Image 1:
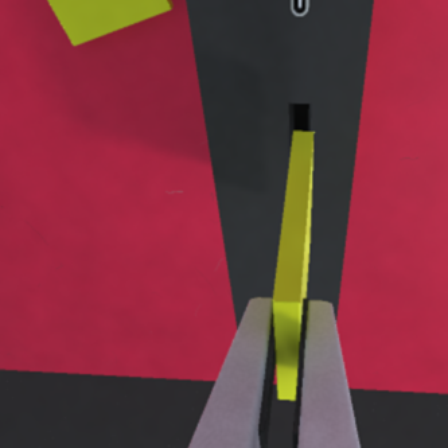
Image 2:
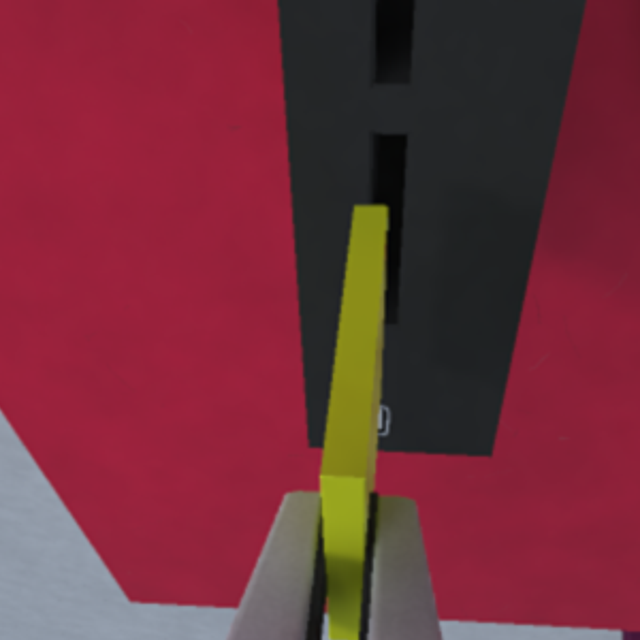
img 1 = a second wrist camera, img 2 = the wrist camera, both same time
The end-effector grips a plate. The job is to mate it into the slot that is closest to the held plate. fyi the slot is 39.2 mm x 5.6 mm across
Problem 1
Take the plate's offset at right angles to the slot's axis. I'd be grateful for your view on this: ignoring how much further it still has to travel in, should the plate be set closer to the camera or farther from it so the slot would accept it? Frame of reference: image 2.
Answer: closer
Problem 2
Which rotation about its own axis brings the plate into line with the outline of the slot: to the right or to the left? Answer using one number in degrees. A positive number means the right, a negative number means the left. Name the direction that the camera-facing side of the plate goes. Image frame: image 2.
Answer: 0
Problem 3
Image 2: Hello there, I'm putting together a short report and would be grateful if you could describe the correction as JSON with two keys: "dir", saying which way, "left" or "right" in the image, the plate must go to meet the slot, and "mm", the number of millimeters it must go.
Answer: {"dir": "right", "mm": 2.1}
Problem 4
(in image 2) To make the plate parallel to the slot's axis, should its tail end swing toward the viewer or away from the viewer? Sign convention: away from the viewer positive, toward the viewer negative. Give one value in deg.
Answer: 0
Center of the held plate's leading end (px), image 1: (302, 192)
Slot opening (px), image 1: (298, 164)
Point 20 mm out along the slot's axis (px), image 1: (293, 208)
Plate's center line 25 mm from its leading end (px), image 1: (296, 256)
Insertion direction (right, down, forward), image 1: [0.08, -0.79, 0.60]
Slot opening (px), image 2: (386, 241)
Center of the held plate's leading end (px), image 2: (369, 307)
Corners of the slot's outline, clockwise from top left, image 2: (373, 135), (407, 136), (397, 326), (369, 325)
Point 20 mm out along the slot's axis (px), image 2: (381, 310)
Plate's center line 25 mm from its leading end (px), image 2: (359, 409)
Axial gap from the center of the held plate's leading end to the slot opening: 15.9 mm
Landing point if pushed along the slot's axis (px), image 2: (374, 252)
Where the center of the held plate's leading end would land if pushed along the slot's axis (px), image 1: (305, 158)
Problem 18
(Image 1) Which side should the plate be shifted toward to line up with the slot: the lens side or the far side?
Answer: the far side
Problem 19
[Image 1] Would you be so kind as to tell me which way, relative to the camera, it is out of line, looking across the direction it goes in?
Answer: Toward the camera
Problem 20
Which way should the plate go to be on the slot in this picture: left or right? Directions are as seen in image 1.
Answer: left
